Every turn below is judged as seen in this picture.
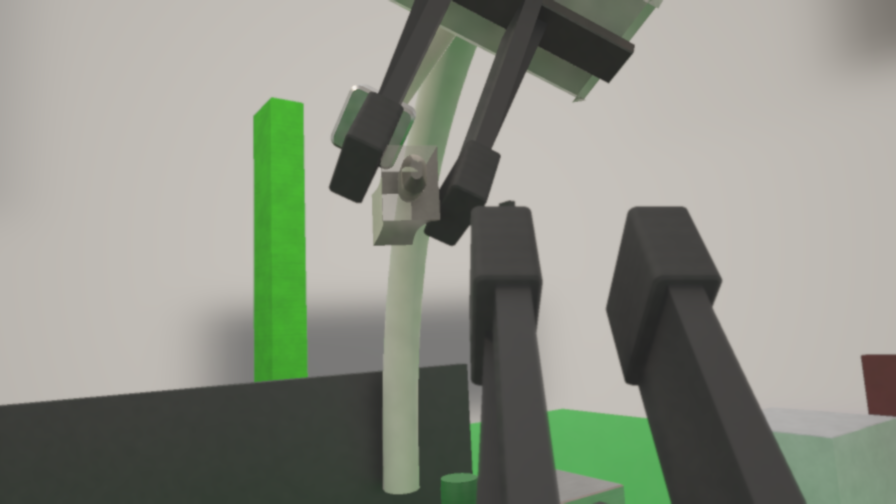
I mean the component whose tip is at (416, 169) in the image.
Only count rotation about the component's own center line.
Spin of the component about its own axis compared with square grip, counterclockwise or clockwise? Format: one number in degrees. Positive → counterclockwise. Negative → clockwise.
26
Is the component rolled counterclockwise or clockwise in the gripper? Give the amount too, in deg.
26° counterclockwise
